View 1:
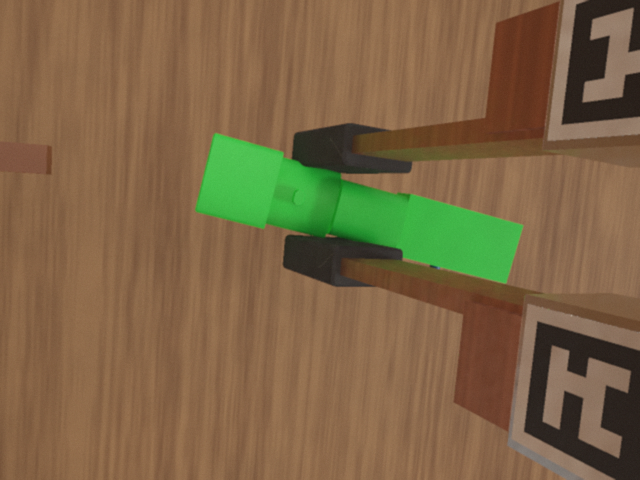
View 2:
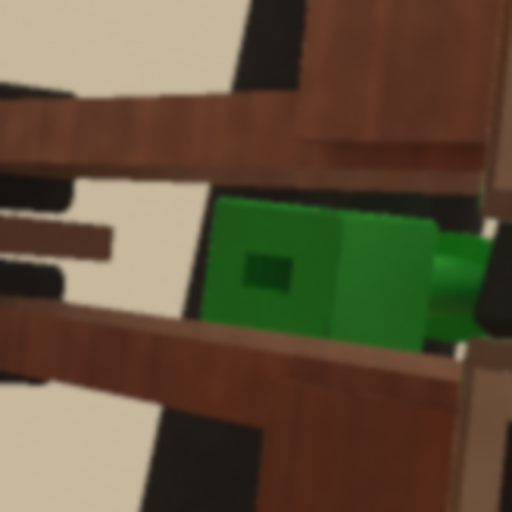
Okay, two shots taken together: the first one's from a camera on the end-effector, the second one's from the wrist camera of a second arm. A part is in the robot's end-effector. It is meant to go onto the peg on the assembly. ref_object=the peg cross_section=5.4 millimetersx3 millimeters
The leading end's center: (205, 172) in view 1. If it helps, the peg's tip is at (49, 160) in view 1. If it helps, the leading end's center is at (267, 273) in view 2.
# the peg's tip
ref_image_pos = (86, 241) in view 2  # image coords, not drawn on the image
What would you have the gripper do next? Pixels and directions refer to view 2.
Tilt the part's back end 11 degrees to the far side, pivoting on its leading end. Twist it 2 degrees clockwise, as seen from its back end. Move the part 1 mm toward the top of the picture. Then slide it straight on.
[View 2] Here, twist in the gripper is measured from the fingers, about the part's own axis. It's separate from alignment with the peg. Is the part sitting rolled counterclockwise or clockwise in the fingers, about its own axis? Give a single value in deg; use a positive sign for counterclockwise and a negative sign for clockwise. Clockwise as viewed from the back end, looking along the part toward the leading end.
+2
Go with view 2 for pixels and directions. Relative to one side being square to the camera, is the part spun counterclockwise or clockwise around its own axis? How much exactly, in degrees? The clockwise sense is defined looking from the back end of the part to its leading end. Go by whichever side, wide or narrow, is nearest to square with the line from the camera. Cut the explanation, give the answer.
4 degrees counterclockwise
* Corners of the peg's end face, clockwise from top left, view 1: (46, 145), (52, 146), (51, 174), (46, 174)
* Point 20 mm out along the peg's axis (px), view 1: (159, 168)
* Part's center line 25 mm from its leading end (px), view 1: (323, 203)
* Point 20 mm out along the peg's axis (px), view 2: (217, 254)
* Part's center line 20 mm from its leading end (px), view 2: (402, 283)
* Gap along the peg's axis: 29 mm
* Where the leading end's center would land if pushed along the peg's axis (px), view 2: (84, 258)
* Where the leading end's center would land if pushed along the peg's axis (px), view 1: (51, 160)
